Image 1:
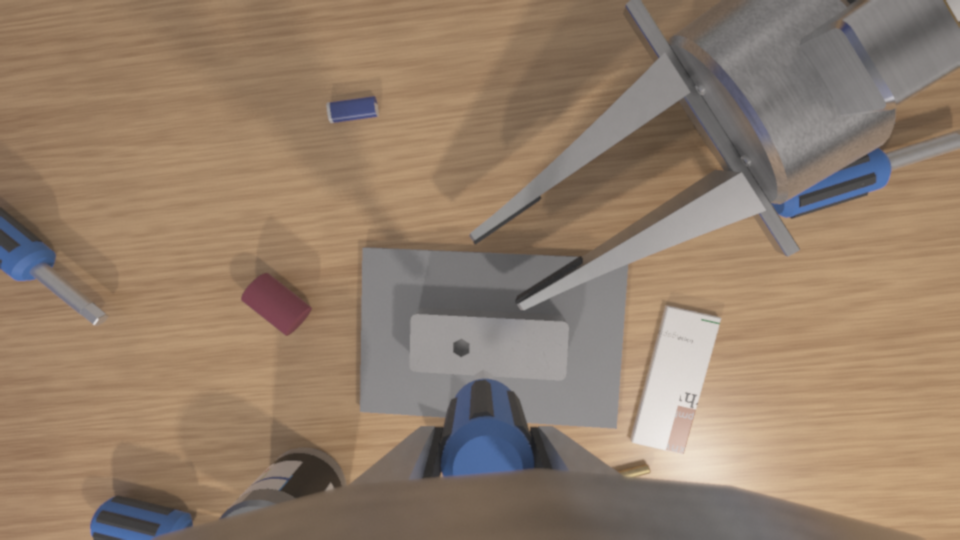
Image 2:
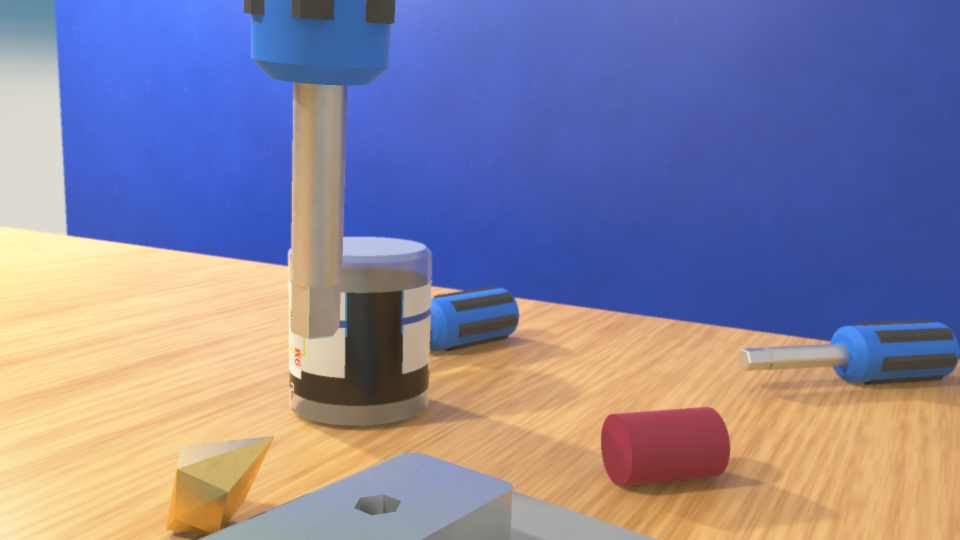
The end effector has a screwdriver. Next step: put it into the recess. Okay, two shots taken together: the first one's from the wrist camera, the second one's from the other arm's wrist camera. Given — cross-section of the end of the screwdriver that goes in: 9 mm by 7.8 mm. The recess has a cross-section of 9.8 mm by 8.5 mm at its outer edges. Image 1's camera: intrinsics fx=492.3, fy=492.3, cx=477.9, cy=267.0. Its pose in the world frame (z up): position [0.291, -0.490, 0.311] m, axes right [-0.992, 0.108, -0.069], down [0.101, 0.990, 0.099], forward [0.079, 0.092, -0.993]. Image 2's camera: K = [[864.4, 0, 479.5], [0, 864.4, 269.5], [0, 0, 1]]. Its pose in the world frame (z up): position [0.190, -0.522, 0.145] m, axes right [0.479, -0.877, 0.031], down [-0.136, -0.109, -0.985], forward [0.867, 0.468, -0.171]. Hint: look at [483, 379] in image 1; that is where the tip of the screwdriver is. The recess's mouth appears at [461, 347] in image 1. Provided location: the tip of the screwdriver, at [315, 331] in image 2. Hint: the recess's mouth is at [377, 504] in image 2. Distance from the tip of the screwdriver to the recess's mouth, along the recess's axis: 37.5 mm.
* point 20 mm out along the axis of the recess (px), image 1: [456, 359]
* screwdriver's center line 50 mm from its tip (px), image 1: [485, 414]
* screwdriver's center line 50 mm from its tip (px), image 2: [321, 50]
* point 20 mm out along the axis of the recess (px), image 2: [378, 409]
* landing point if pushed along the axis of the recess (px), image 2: [315, 523]
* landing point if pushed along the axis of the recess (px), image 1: [487, 355]
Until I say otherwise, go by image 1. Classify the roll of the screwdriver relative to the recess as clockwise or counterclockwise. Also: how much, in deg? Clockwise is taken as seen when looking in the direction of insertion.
counterclockwise, 2 deg
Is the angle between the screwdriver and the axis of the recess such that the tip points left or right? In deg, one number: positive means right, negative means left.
-2
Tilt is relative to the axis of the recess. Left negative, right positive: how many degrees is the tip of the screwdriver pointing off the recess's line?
-2°
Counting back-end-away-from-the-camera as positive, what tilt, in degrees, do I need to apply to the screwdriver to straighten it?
7 degrees
